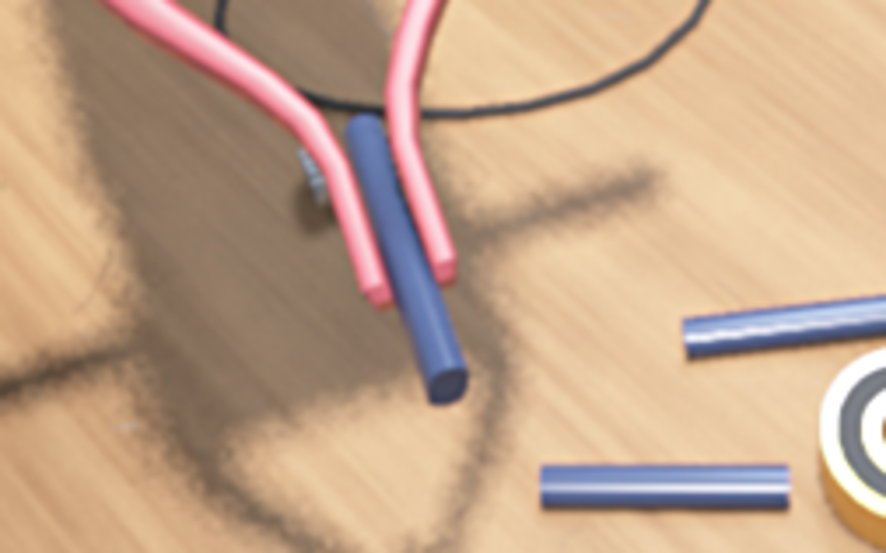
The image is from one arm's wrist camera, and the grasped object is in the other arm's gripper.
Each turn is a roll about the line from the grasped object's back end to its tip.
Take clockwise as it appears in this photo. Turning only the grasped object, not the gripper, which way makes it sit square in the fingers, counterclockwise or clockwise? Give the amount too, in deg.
19° counterclockwise
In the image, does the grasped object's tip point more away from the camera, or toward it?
toward
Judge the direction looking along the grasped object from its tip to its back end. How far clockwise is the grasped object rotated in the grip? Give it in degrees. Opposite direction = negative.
19
